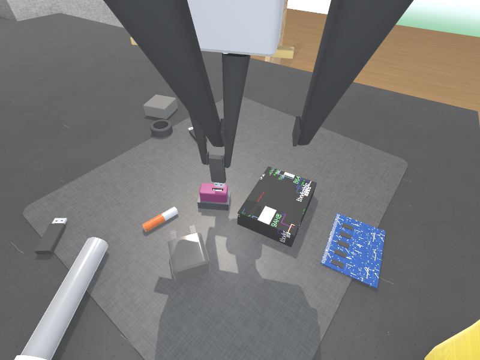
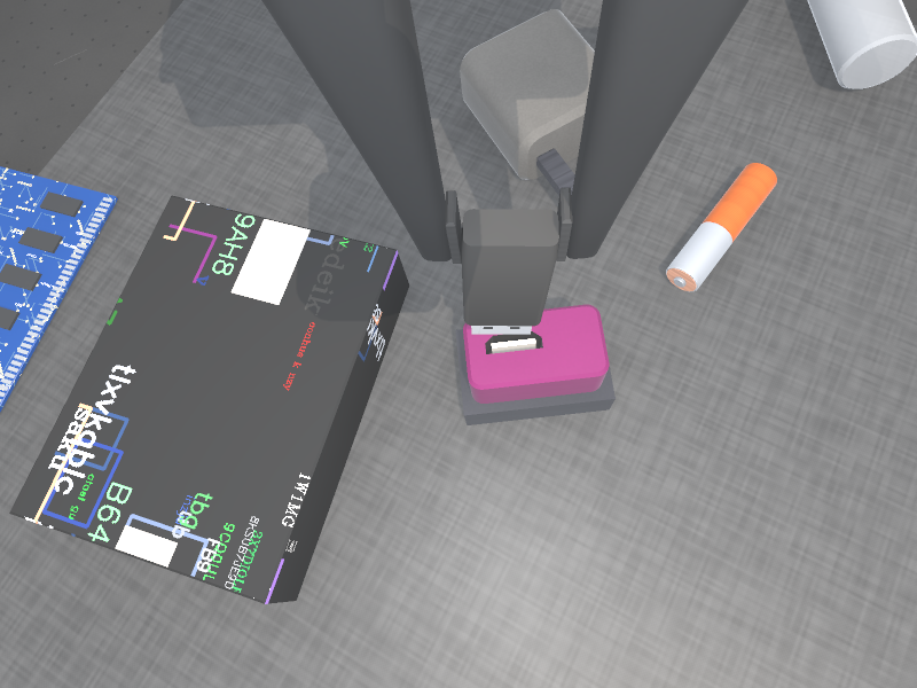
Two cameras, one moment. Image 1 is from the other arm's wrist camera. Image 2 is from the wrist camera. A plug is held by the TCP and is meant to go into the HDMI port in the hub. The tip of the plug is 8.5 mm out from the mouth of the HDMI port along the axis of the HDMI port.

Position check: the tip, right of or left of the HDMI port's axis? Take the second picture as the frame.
left

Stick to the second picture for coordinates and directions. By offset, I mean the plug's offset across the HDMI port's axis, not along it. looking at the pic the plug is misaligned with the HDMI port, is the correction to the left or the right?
to the right

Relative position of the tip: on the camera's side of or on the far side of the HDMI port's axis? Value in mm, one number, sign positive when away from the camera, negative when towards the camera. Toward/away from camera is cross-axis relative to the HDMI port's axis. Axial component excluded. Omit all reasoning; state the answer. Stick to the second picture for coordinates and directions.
+1.2

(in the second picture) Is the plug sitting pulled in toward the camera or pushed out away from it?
Pushed out away from the camera, 1.2 mm.

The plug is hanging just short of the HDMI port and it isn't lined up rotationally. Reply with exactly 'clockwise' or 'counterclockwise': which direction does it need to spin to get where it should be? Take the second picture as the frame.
counterclockwise

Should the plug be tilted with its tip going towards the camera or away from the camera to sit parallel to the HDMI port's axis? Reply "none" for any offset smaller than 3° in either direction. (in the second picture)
none

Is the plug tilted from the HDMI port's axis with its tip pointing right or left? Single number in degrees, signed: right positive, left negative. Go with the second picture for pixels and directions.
-3

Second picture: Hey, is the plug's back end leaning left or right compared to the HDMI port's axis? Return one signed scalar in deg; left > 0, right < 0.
-3
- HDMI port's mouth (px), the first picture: [217, 189]
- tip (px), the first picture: [219, 185]
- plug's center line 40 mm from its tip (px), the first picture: [216, 161]
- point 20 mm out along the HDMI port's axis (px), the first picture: [217, 178]
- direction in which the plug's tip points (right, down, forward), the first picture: [0.03, 0.72, 0.69]
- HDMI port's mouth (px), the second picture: [513, 342]
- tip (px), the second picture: [500, 325]
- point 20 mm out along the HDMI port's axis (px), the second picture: [513, 311]
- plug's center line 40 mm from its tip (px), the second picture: [509, 244]
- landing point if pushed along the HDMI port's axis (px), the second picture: [501, 338]
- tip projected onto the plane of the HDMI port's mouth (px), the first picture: [219, 190]

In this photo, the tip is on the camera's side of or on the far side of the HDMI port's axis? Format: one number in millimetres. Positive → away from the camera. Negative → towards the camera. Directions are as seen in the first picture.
-1.9

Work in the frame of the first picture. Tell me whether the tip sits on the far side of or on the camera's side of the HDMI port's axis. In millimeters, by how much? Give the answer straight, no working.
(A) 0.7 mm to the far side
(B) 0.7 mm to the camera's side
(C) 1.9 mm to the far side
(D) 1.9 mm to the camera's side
D
